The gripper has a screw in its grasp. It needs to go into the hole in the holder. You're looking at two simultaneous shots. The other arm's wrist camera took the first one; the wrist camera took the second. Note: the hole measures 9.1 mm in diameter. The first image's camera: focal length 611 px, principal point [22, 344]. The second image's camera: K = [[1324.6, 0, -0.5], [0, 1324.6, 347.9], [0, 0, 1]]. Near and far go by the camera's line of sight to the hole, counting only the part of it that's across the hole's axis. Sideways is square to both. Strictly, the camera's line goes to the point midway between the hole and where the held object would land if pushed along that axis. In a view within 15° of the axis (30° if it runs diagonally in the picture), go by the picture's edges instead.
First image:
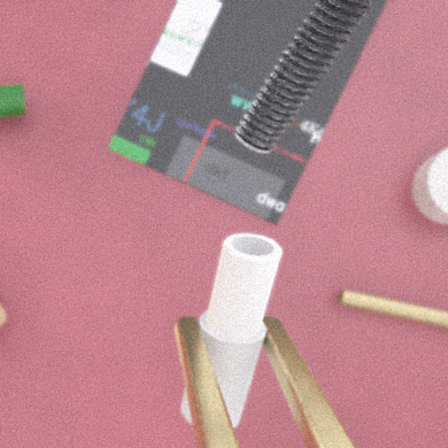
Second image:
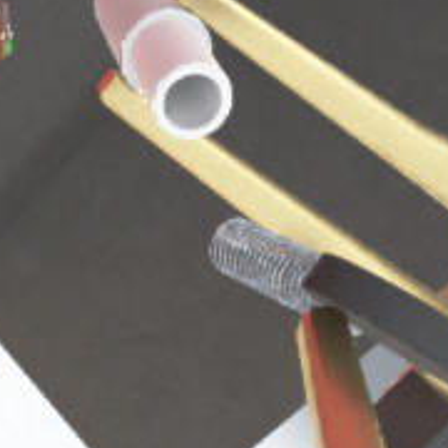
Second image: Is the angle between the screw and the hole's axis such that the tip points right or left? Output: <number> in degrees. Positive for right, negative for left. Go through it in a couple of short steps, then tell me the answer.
Tip at [232, 244]
30 mm back along its center line: [369, 311]
If it were straight, that would be at [291, 360]
The difference has a component of 92.5 px right
At about 8.53 px/mm, that's 92.5 / 8.53 = 10.8 mm
Its rear end leans asin(10.8 / 30) = 21° that way, so its tip points left
So: -21
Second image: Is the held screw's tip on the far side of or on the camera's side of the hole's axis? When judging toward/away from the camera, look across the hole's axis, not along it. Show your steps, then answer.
The second image: tip at [232, 244], hole at [192, 102]
The first image: tip at [251, 142], hole at [252, 245]
Let g be the gap along the axis, d the offset away from the second image's camera, and s the offset to the right in the second image
s ≈ -4.6 mm
In the second image it looks 19.9 mm out along the axis: 0.43 g + 0.9 d + 0.02 s = 19.9
In the first image it looks 18.1 mm out along the axis: 0.9 g - 0.44 d = 18.1
Solving: g = 25.1 mm, d = 10.2 mm
So: Far side
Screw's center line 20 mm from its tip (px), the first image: [324, 32]
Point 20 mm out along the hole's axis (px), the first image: [275, 155]
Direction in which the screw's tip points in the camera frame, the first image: [-0.33, 0.65, 0.68]
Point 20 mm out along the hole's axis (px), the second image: [223, 156]
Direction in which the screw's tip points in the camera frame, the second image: [-0.40, -0.33, 0.86]
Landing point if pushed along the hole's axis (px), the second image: [194, 169]
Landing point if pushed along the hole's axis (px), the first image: [224, 263]
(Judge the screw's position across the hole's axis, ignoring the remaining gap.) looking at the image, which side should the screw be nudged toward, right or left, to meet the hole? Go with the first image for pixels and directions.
right
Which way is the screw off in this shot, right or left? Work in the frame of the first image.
It's off to the left.
